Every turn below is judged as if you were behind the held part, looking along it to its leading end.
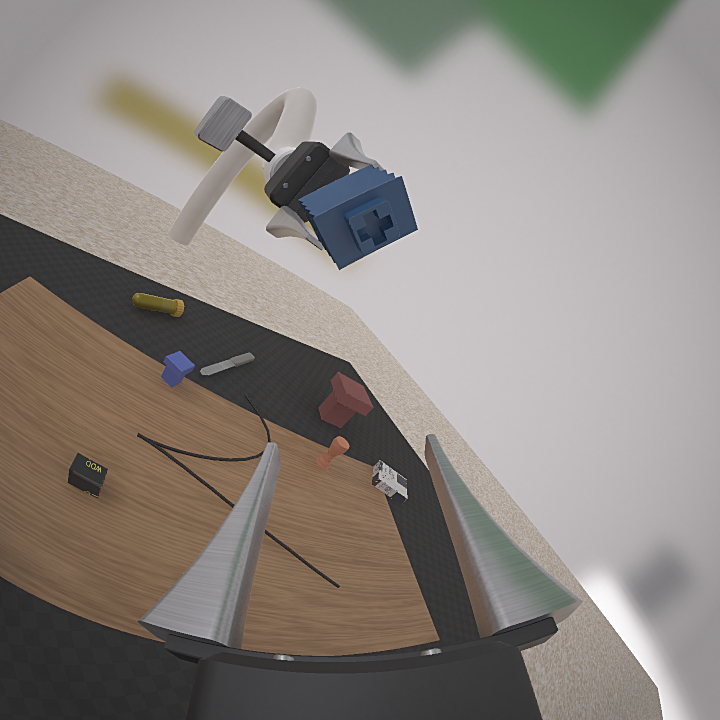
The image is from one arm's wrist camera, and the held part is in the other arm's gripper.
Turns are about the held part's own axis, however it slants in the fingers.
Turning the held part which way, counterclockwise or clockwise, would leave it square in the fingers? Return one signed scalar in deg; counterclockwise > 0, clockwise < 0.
-23
